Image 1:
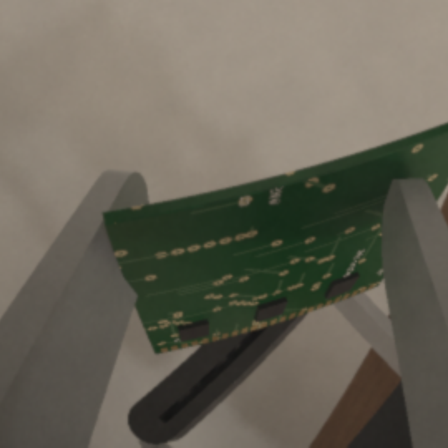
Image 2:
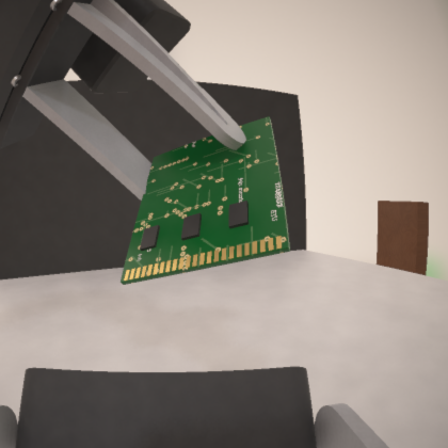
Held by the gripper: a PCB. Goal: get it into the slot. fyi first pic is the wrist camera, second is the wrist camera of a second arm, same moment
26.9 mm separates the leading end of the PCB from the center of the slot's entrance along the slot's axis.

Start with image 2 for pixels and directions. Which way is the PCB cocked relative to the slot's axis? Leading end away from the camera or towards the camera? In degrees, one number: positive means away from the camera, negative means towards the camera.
0

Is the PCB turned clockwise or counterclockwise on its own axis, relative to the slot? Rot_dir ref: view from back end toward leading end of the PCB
clockwise

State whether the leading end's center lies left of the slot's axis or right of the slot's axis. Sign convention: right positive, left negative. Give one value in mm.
10

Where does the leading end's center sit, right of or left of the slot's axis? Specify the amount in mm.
right, 10 mm

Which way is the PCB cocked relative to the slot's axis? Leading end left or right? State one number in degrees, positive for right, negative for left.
-8

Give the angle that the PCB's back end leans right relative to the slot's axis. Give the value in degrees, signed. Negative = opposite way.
8

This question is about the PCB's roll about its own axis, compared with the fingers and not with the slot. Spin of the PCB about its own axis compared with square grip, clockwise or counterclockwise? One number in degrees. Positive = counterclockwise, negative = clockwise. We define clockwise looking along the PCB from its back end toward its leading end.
23

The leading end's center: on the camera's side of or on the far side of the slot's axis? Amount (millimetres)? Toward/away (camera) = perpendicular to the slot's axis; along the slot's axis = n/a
camera's side, 4 mm

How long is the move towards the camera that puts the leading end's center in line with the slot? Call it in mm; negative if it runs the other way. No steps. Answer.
-4
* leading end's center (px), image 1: (271, 321)
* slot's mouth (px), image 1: (231, 356)
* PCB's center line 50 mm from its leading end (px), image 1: (310, 208)
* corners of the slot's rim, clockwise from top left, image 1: (158, 417), (292, 287), (299, 293), (165, 424)
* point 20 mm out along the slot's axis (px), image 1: (226, 346)
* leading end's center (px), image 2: (196, 269)
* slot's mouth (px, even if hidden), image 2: (156, 378)
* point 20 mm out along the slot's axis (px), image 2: (157, 301)
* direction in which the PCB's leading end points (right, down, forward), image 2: [-0.13, 0.82, -0.55]
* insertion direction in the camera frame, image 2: [0.00, 0.83, -0.56]
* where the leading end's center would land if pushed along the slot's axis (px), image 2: (200, 372)
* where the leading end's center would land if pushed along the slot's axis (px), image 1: (270, 339)
